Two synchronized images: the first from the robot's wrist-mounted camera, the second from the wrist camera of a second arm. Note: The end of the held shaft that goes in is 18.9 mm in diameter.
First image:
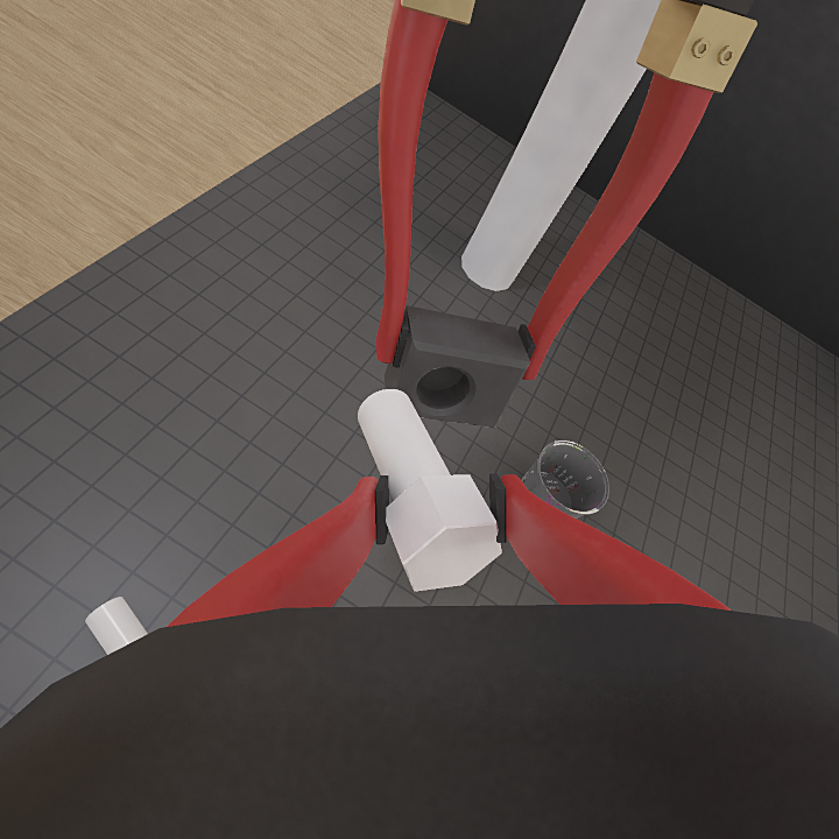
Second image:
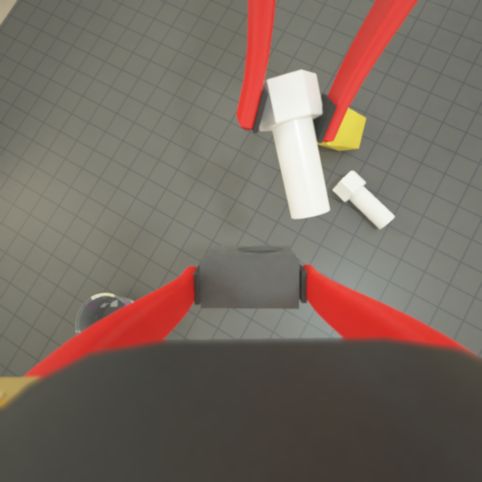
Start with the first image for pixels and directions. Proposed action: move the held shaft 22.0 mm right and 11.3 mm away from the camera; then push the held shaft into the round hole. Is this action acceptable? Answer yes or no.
No. Tilt the held shaft's tail end 14° left, pivoting on its tip. Then make that move, and push it straight in.
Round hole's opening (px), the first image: (443,392)
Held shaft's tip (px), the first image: (384,411)
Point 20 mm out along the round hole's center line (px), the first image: (451,428)
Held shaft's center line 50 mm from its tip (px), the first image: (437,523)
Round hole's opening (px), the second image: (260,249)
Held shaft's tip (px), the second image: (310,213)
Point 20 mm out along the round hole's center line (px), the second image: (260,210)
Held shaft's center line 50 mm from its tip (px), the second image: (288,110)
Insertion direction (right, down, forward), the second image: [0.02, 0.99, 0.12]
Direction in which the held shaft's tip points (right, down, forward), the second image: [0.24, 0.95, 0.18]
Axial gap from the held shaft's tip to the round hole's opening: 17.9 mm
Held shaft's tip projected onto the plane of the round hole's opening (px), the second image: (310,249)
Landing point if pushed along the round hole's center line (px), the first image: (381,378)
